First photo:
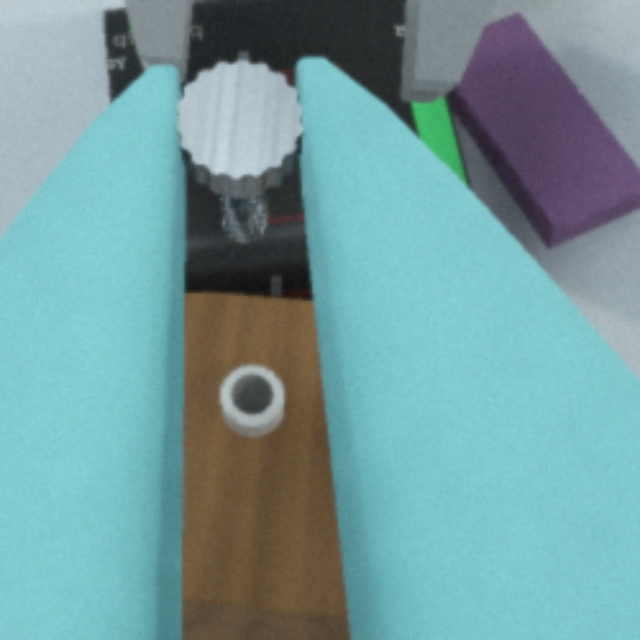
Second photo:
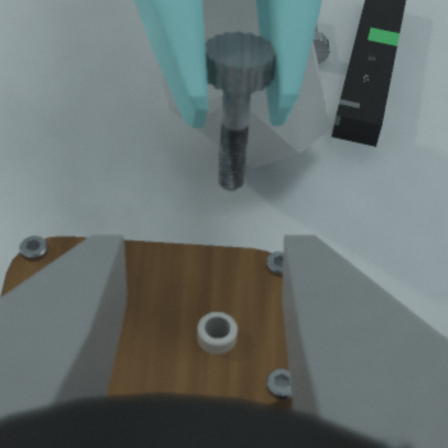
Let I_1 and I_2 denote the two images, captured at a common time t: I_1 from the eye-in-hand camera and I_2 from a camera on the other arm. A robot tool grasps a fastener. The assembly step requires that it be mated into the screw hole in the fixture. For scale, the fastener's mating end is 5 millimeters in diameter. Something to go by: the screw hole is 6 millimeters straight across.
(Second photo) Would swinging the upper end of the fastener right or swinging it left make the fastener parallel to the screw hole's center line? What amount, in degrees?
right, 1°

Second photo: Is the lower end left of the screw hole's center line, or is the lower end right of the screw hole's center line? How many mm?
left, 0.3 mm

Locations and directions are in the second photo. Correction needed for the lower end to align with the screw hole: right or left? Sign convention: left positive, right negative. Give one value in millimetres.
-0.3

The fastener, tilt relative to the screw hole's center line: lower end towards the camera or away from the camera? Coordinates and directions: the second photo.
towards

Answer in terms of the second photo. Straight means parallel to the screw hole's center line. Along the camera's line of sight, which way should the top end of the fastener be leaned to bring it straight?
Toward the camera
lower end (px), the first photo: x=245, y=222
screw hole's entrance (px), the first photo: x=252, y=394
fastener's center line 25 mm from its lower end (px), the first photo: x=239, y=130
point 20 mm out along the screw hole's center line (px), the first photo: x=248, y=332
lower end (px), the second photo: x=230, y=183
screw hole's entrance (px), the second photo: x=217, y=327
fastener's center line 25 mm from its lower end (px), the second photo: x=238, y=64
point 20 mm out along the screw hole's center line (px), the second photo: x=222, y=275
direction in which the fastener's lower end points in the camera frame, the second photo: [-0.05, 0.76, 0.65]
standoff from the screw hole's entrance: 48.5 mm
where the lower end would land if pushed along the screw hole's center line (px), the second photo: x=216, y=327
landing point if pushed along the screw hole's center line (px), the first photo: x=254, y=394

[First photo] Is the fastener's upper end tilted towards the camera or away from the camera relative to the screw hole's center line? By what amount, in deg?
towards, 9°

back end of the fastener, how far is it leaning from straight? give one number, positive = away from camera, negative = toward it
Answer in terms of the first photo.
-9°
